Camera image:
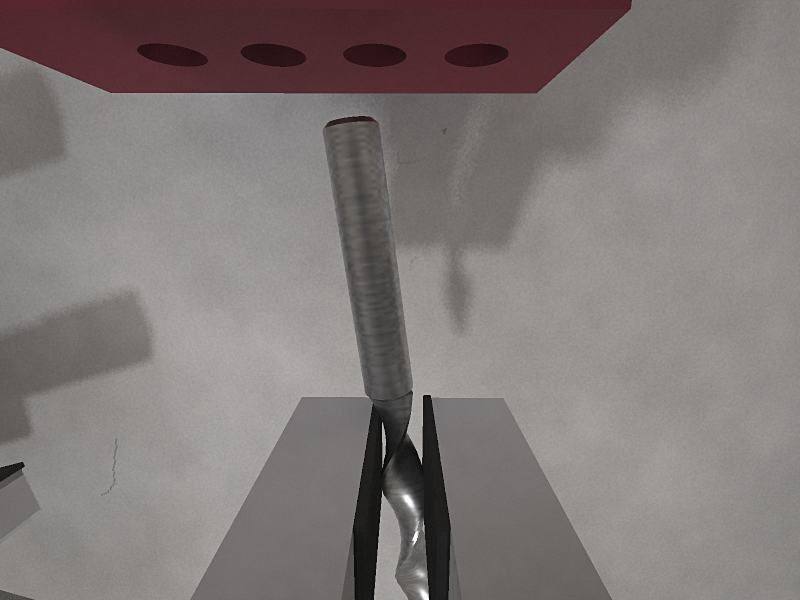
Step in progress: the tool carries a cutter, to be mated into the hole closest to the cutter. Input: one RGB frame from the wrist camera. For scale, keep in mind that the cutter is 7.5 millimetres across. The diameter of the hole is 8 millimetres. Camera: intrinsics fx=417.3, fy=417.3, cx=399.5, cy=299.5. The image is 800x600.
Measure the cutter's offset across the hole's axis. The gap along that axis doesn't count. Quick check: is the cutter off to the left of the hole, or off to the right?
It's off to the left.
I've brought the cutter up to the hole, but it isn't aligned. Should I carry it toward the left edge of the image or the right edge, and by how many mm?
The right edge, 3 mm
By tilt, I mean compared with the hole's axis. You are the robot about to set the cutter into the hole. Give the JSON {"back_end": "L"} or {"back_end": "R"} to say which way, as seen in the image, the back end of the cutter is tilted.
{"back_end": "R"}
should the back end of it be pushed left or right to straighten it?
left
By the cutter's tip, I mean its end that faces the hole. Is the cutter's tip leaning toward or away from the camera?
It's leaning toward the camera.
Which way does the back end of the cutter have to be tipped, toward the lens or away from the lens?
Toward the lens
